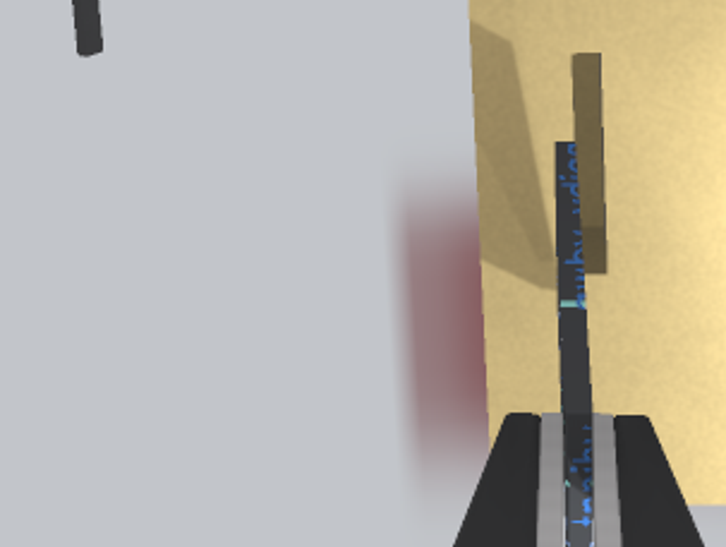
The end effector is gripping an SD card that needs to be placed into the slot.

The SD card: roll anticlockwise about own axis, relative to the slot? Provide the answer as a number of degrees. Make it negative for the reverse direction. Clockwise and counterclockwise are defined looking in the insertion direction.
-1
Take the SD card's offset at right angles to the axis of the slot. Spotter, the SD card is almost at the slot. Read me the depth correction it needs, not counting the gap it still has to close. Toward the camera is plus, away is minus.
+4.7 mm
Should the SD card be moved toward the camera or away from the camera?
toward the camera
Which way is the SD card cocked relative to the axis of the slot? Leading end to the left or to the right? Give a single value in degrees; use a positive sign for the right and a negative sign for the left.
-1
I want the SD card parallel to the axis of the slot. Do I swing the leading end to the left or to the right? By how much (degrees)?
1° right
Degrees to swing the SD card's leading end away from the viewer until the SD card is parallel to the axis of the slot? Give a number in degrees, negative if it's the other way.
19
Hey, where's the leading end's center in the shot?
(566, 232)
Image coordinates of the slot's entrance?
(589, 165)
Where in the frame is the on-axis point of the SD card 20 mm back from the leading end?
(573, 391)
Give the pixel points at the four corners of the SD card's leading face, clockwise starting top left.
(554, 140), (575, 139), (577, 316), (557, 316)
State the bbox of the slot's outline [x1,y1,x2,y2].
[571, 52, 607, 274]
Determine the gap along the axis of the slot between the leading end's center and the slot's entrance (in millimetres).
6.5
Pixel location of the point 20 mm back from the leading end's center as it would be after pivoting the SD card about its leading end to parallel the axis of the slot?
(566, 328)
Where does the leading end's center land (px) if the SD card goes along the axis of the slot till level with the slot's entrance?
(566, 207)
